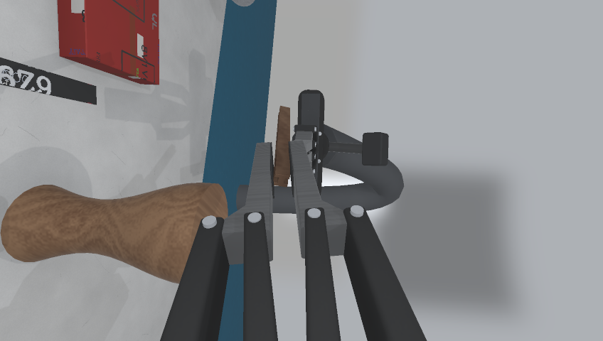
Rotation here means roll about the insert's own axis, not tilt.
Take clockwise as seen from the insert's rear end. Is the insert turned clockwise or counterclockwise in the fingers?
Clockwise

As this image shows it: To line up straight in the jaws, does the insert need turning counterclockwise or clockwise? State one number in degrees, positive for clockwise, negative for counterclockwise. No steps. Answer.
-14

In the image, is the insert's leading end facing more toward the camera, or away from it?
Away

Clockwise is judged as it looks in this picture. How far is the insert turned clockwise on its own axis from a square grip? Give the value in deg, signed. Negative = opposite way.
14
